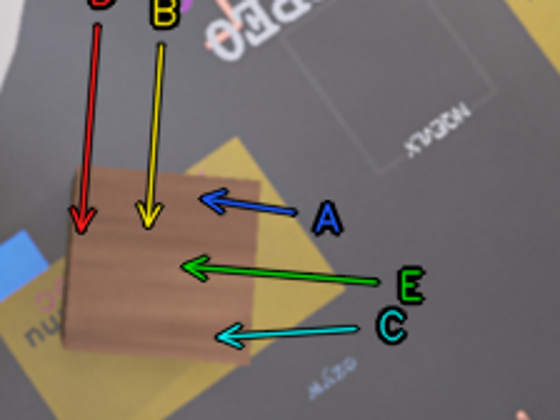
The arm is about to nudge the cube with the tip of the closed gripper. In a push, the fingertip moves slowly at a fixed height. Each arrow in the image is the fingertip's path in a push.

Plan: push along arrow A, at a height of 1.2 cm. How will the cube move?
It slides, and turns counterclockwise by about 15° (seen from above).
